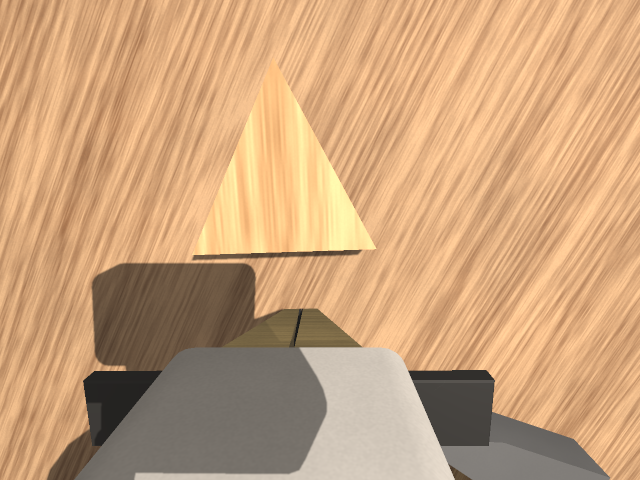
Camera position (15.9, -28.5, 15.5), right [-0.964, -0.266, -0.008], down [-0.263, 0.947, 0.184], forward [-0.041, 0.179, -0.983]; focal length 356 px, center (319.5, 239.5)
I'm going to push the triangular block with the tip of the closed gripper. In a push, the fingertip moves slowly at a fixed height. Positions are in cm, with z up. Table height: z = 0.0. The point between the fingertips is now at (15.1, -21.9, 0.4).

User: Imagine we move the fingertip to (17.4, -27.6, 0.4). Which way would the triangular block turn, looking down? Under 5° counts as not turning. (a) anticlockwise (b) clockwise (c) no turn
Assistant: c

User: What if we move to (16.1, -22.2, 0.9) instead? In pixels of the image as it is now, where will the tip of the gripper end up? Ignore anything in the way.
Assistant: (280, 314)
